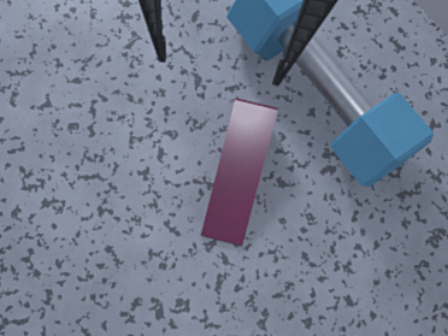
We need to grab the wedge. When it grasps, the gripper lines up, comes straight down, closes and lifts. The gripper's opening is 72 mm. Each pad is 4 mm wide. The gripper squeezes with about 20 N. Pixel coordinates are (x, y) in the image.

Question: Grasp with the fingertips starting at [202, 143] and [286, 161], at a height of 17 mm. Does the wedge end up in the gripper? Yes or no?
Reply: Yes
